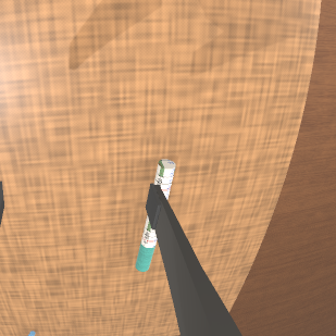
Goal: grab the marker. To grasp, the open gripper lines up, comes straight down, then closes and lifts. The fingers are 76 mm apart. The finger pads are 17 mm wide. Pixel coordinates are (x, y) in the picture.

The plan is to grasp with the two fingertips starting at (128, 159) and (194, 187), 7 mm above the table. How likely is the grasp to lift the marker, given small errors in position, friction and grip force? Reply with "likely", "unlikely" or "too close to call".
too close to call
